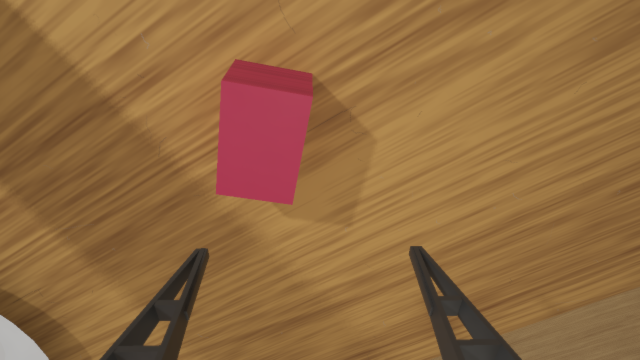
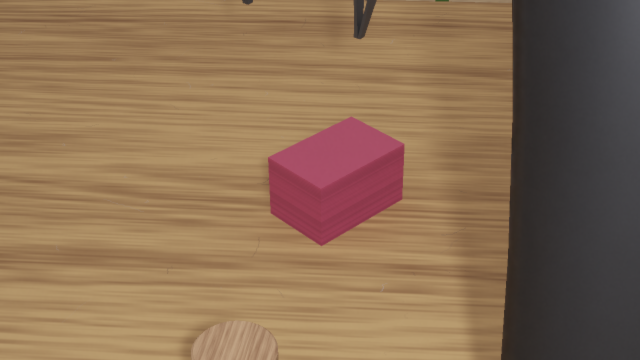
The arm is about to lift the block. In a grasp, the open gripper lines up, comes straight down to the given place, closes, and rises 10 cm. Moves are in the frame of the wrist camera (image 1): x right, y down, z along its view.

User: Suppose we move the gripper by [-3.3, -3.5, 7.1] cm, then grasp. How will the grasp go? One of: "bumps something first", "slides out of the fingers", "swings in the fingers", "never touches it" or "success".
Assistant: success
